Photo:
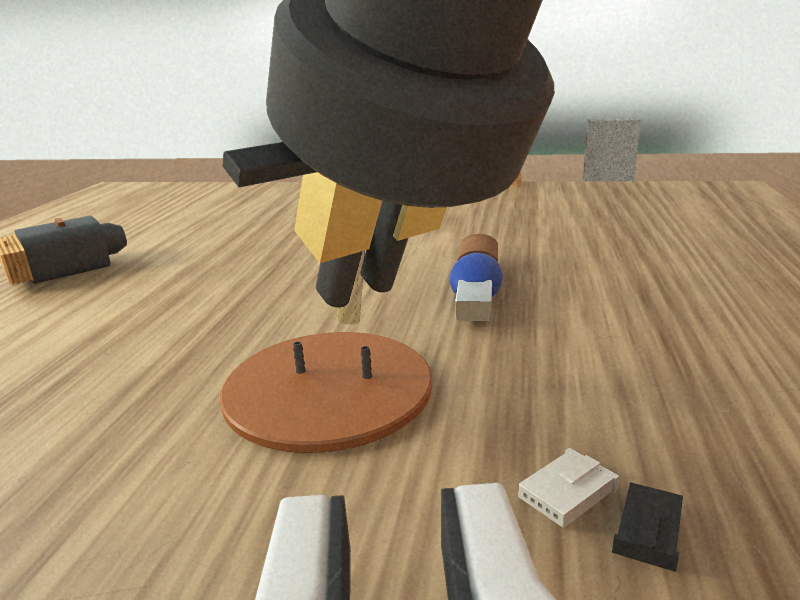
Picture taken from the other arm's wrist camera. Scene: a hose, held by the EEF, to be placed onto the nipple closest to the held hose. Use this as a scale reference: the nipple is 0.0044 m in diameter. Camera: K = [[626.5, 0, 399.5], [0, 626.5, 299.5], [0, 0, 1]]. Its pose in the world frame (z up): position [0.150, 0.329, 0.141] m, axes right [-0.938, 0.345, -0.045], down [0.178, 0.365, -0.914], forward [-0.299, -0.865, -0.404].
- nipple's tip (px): (365, 347)
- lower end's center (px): (349, 320)
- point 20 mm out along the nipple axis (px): (361, 303)
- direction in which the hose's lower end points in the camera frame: [-0.09, 0.94, 0.32]
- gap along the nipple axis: 12.0 mm
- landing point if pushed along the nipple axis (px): (351, 346)
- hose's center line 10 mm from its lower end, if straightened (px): (347, 298)

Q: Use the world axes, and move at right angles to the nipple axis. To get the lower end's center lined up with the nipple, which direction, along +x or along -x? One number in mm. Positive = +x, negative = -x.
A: -5.0

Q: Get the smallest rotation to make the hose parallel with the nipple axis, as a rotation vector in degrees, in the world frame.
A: [-2, 9, 0]

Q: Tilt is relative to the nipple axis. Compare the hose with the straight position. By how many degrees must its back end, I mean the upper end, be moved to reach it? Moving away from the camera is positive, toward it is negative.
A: -5°

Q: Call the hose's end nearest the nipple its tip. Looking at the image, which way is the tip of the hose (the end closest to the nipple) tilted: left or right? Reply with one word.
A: left

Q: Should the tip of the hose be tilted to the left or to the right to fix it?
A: The tip should be tilted to the right.

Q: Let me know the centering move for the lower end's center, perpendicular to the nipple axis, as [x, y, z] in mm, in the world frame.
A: [-5.0, 3.4, 0.0]

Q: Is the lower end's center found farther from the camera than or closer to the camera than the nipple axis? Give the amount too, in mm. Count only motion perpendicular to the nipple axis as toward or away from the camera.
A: farther, 2.0 mm

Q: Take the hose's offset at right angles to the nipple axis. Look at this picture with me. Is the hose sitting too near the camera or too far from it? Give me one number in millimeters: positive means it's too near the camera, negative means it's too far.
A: -2.0 mm
